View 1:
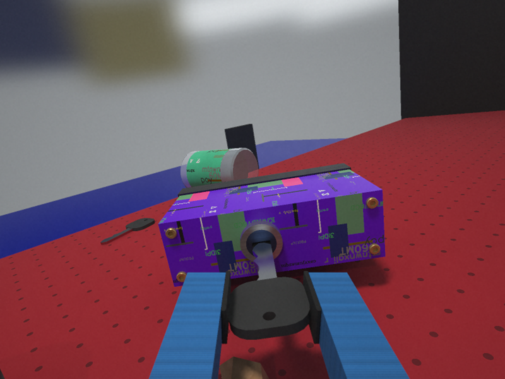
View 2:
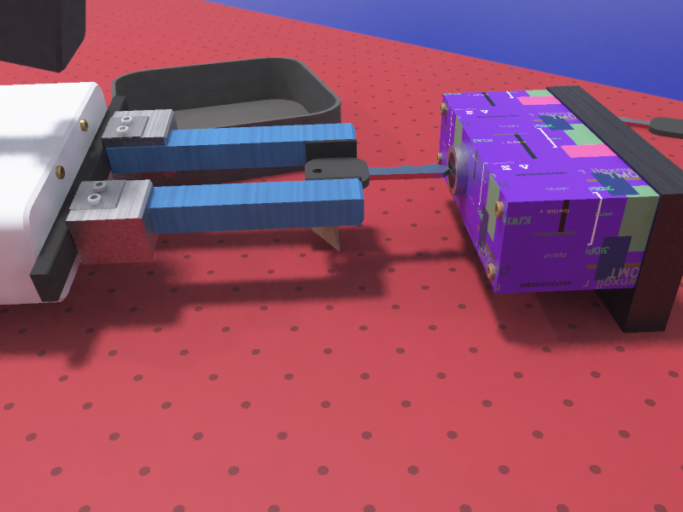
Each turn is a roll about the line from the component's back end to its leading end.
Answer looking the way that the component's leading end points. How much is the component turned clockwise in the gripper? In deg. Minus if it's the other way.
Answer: -9

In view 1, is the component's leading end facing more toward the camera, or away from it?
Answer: away
